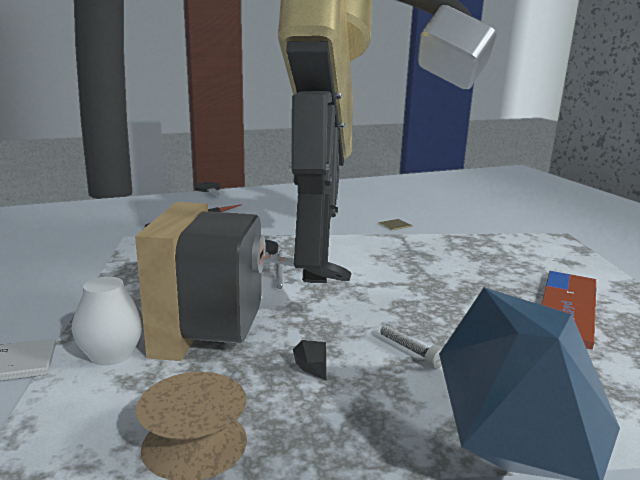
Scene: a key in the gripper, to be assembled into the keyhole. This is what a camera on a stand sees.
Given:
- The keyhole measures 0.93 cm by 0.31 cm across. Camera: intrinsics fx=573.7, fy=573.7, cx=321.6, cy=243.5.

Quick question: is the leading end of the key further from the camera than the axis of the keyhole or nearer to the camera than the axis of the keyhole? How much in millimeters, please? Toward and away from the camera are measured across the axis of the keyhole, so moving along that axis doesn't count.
Can't tell exactly from this view: somewhere between 0.0 mm and 13.0 mm further. A closer look or another angle would help.

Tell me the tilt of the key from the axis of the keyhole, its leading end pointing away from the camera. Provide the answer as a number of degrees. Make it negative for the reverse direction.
+19

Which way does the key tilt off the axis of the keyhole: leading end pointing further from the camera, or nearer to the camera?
Further

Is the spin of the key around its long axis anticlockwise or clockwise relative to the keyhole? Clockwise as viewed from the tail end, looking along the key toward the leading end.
Clockwise

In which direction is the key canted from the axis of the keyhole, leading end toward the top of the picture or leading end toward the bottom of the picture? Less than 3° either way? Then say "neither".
Up

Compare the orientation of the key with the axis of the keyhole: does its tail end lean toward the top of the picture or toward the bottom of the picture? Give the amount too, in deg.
Down, 7°

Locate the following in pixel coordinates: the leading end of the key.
(265, 256)

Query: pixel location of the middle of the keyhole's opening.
(261, 253)

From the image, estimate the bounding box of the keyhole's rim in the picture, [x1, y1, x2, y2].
[259, 248, 263, 259]

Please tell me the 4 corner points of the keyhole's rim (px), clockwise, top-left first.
(263, 248), (263, 253), (259, 259), (259, 254)

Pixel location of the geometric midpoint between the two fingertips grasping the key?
(311, 274)

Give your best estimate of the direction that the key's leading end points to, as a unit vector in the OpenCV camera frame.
[-0.90, -0.17, 0.41]

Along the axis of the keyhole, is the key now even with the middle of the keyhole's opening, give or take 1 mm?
Yes

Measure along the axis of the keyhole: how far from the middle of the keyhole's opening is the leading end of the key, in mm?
0.8 mm

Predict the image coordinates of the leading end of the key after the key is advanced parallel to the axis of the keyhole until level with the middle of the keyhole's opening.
(263, 256)
